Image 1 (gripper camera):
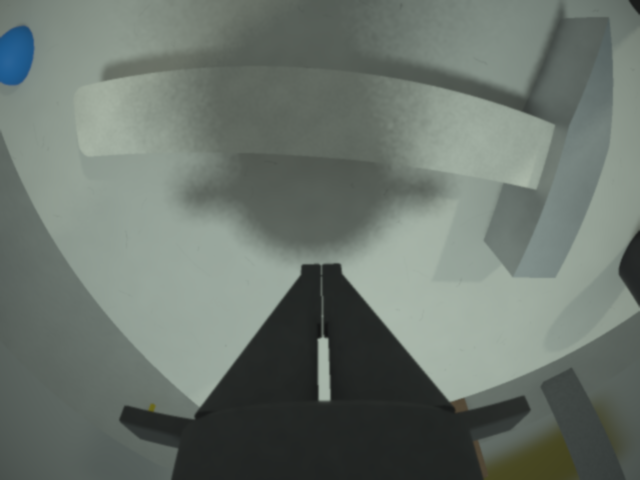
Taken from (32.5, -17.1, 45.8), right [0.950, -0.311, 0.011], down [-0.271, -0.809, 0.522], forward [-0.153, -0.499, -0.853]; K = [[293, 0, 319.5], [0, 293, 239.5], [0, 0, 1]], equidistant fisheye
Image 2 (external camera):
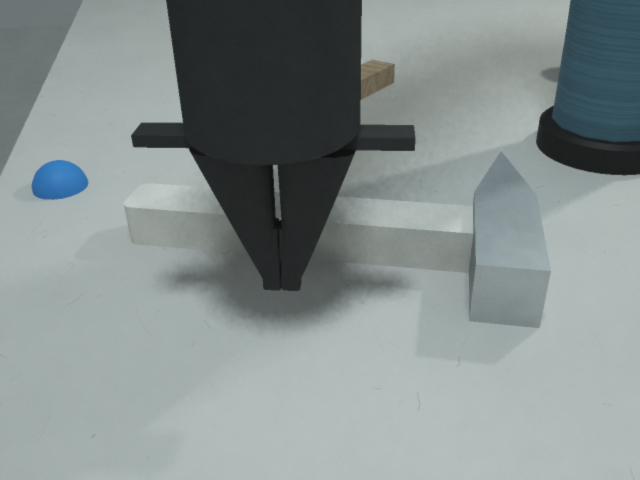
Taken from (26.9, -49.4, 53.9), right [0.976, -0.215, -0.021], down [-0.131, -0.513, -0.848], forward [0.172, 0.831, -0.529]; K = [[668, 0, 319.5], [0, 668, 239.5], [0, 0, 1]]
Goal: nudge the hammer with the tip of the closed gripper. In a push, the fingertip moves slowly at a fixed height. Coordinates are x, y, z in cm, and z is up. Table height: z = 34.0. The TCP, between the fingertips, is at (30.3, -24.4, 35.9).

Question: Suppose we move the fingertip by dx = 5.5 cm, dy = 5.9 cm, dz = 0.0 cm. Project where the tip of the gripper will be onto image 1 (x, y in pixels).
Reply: (421, 93)

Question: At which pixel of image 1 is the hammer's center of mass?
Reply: (541, 162)

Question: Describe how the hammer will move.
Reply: It slides, and turns clockwise by about 20° (seen from above).

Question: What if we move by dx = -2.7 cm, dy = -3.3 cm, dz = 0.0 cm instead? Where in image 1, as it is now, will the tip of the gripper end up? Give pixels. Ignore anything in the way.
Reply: (291, 332)
